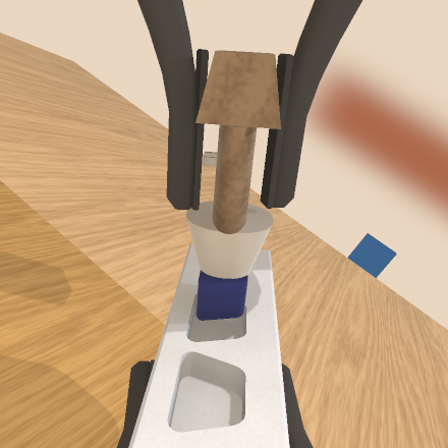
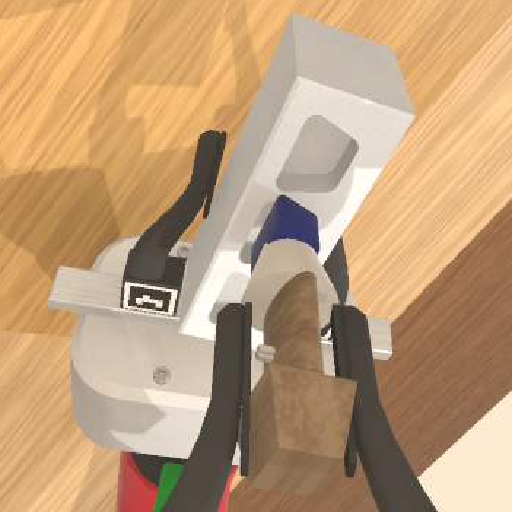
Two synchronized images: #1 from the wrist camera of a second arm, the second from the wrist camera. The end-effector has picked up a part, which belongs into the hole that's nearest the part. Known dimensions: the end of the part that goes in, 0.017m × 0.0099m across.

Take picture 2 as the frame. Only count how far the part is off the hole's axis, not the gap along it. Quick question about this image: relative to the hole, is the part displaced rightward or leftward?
It's displaced rightward.
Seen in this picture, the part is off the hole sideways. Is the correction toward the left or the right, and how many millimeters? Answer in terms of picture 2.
Toward the left, 2.0 mm
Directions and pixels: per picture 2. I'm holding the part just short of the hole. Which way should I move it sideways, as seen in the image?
Left.
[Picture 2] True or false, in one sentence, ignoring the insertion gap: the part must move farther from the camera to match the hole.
True, it must move farther from the camera.
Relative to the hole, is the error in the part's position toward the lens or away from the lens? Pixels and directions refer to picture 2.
Toward the lens
